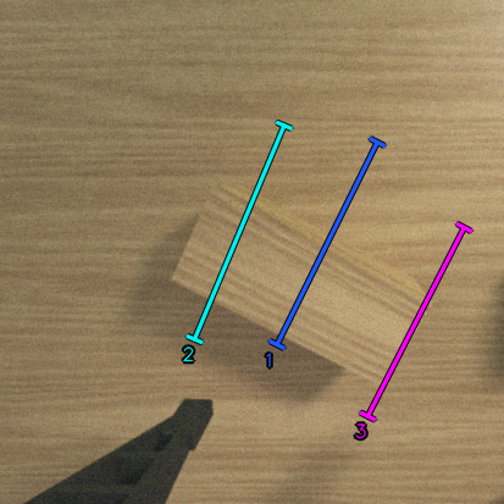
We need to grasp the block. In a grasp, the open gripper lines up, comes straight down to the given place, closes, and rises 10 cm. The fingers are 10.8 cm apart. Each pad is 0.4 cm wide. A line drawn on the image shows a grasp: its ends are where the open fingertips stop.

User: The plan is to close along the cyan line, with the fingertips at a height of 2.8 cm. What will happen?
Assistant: It's held firmly, and lifts cleanly.
